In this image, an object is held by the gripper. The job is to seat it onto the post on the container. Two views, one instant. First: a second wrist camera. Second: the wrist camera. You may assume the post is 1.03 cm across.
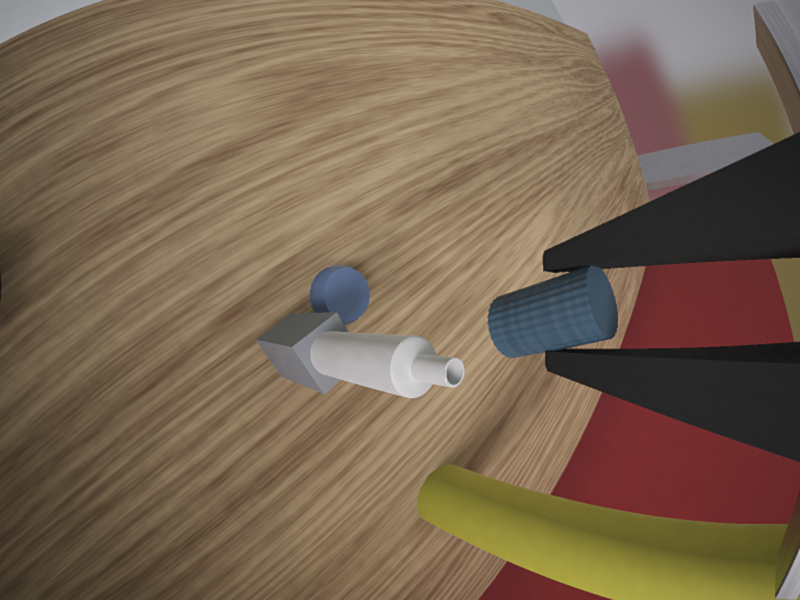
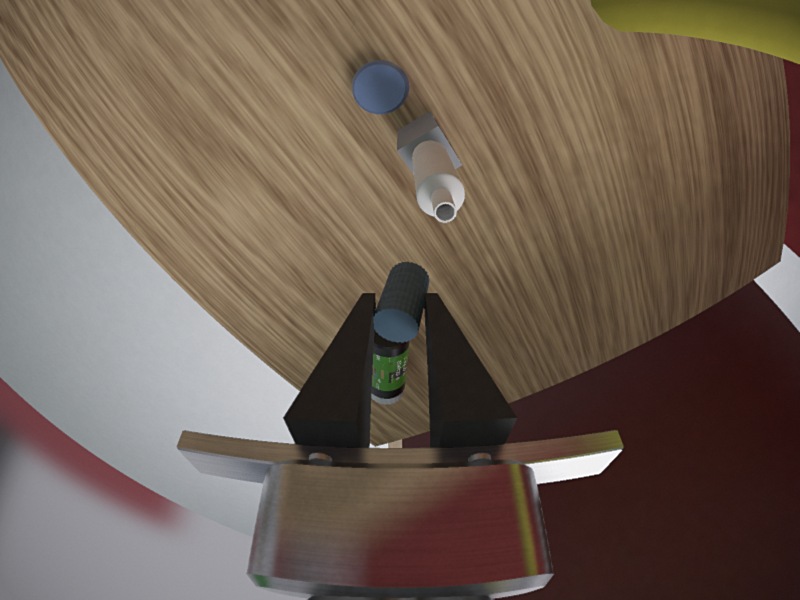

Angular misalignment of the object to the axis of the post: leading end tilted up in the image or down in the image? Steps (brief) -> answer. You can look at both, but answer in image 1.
Leading end at (508, 326)
20 mm back along its center line: (578, 308)
If it were straight, that would be at (582, 326)
The difference has a component of 17.4 px up in the image
At about 4.61 px/mm, that's 17.4 / 4.61 = 3.8 mm
Its rear end leans asin(3.8 / 20) = 11° that way, so its leading end points down in the image
=> down

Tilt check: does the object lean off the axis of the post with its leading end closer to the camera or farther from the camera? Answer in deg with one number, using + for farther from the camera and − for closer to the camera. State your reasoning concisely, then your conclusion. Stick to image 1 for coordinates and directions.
Leading end at (508, 326)
20 mm back along its center line: (578, 308)
If it were straight, that would be at (582, 326)
The difference has a component of 2.8 px closer to the camera
At about 1.76 px/mm, that's 2.8 / 1.76 = 1.6 mm
Its rear end leans asin(1.6 / 20) = 5° that way, so its leading end points farther from the camera
=> 5

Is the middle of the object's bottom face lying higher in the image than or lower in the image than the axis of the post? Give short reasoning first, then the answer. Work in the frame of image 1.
Leading end at (508, 326), post at (454, 372)
Gap along the axis ≈ 31.3 mm
Pushed straight on, it lands at (423, 325)
Its miss has a component of 44.1 px up in the image
Scale that way ≈ 3.08 px/mm
Offset = 44.1 / 3.08 = 14.3 mm
=> higher

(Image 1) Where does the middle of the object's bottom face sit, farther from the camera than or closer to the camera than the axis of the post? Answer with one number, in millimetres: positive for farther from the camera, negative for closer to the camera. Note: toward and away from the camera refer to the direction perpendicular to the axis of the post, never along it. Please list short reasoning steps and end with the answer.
Image 1: leading end at (508, 326), post at (454, 372)
Image 2: leading end at (409, 278), post at (445, 212)
Let g be the gap along the axis, d the offset away from image 1's camera, and s the offset downward in image 1
s ≈ -14.3 mm
In image 1 it looks 11.8 mm out along the axis: 0.74 g + 0.67 d + 0.05 s = 11.8
In image 2 it looks 21.1 mm out along the axis: 0.43 g - 0.82 d + 0.39 s = 21.1
Solving: g = 31.4 mm, d = -16.0 mm
=> -16.0
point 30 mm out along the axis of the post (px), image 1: (531, 381)
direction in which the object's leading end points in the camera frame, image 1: [-0.57, 0.24, 0.79]
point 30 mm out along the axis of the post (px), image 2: (454, 245)
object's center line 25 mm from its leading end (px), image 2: (395, 323)
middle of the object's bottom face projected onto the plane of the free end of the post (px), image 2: (407, 239)
